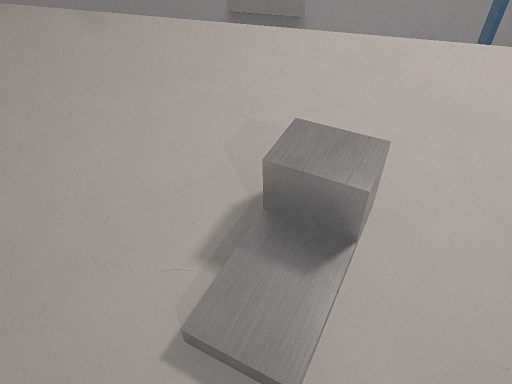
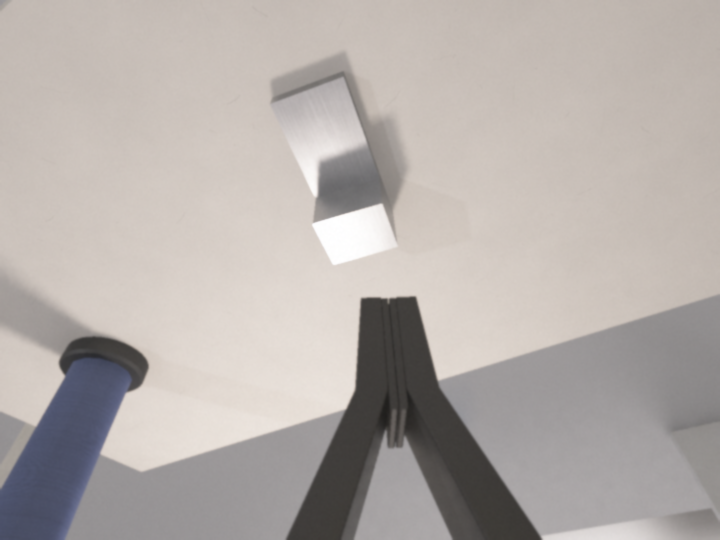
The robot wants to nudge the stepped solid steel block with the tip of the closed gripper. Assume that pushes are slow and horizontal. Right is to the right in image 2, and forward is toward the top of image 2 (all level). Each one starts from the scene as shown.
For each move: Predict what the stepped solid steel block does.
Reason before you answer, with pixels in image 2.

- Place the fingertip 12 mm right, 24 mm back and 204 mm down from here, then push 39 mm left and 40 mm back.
Center of mass: (347, 193)
Path: (382, 121) to (330, 172)
Looking along the push, its line passes 18 mm right of the center of mass.
Pushing on the right turns it counterclockwise.
Answer: It slides, and turns counterclockwise by about 40° (seen from above).

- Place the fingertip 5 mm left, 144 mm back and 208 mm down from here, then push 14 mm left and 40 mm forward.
Center of mass: (347, 193)
Path: (358, 248) to (342, 212)
Looking along the push, its line passes 14 mm left of the center of mass.
Pushing on the left turns it clockwise.
Answer: It slides, and turns clockwise by about 20° (seen from above).

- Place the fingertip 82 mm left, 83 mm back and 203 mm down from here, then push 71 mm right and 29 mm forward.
Center of mass: (347, 193)
Path: (262, 195) to (350, 161)
Looking along the push, its line passes 20 mm left of the center of mass.
Pushing on the left turns it clockwise.
Answer: It slides, and turns clockwise by about 45° (seen from above).
